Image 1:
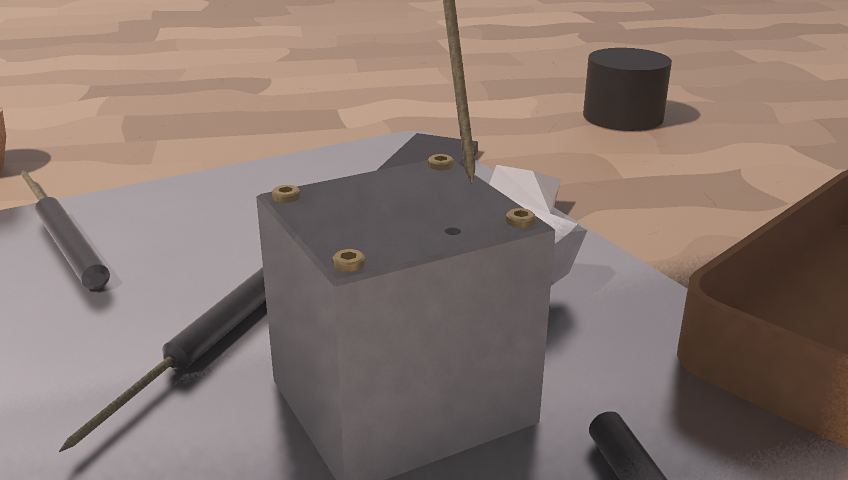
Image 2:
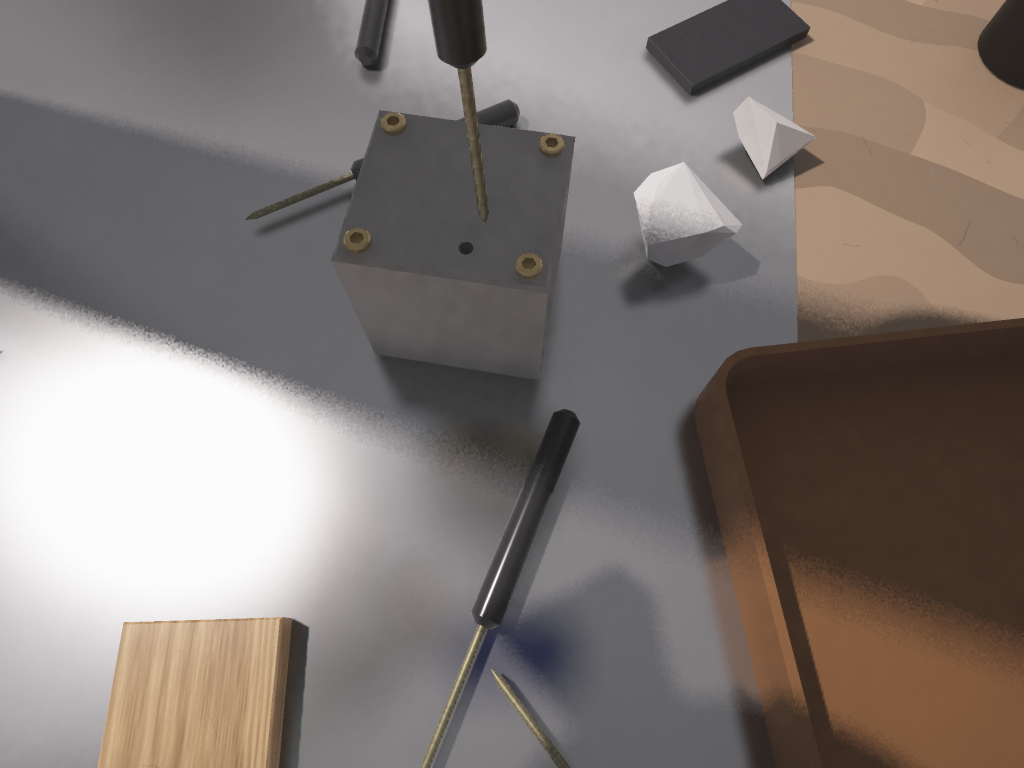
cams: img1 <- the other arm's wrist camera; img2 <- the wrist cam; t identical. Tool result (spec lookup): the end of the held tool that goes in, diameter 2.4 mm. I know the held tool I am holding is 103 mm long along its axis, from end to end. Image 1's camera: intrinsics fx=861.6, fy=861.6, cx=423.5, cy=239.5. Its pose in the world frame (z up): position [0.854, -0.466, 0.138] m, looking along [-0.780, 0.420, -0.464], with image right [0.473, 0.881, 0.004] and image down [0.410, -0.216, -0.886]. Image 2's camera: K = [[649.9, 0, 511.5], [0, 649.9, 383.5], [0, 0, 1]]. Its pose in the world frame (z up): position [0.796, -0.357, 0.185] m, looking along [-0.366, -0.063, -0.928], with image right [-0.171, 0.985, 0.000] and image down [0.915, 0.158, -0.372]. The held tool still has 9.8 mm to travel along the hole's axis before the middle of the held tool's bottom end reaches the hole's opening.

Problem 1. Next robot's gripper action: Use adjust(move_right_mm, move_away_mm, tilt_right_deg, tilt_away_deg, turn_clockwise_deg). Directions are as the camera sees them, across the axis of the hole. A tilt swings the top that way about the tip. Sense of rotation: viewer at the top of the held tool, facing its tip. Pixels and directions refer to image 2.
adjust(-4.9, 0.6, 3, -9, 0)
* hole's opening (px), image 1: (452, 231)
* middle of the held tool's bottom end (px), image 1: (472, 183)
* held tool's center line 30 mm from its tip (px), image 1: (454, 42)
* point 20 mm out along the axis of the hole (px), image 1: (454, 143)
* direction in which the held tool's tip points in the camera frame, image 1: [0.14, 0.91, 0.38]
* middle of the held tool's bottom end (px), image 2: (485, 223)
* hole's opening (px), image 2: (465, 248)
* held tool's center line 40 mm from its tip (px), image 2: (462, 54)
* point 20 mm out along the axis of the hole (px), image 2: (459, 193)
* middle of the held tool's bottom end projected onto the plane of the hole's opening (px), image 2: (486, 248)
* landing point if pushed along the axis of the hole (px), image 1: (470, 225)
